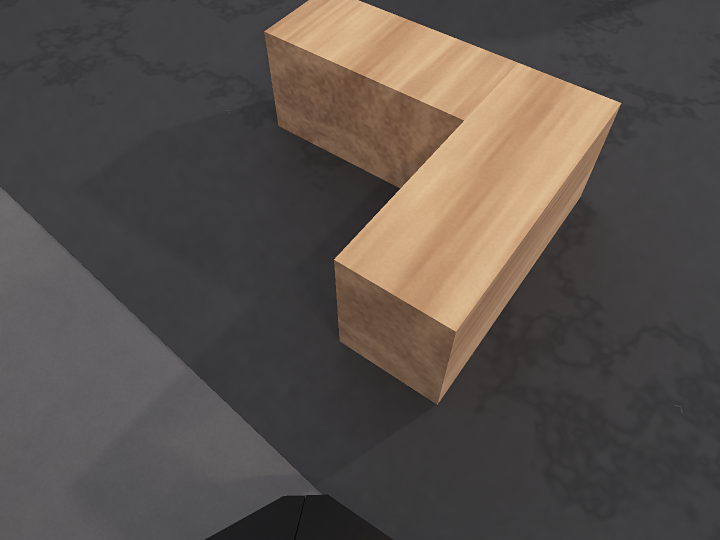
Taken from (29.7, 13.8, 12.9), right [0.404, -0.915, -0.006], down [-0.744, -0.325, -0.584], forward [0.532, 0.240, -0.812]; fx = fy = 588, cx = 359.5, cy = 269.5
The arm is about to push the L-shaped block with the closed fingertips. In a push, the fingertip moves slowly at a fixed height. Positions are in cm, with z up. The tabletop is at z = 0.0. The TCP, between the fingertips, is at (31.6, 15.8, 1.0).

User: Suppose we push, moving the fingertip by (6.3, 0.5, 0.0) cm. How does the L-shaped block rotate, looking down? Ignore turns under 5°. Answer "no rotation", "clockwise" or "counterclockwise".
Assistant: no rotation

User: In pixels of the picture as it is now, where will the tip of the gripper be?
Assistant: (405, 275)
